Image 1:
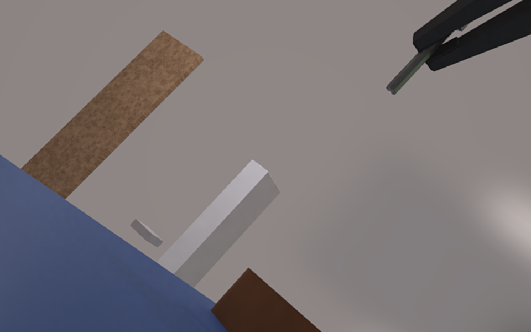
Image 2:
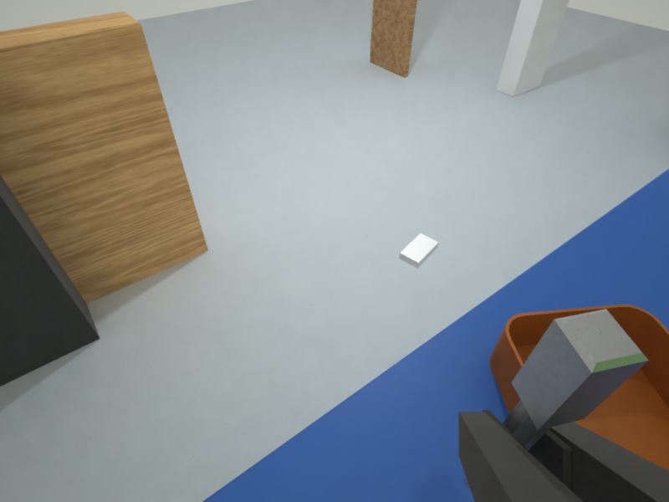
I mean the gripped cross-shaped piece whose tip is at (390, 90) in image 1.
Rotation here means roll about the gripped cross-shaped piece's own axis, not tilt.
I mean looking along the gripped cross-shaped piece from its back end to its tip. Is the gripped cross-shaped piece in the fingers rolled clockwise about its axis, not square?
no
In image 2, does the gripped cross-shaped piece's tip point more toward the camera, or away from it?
away
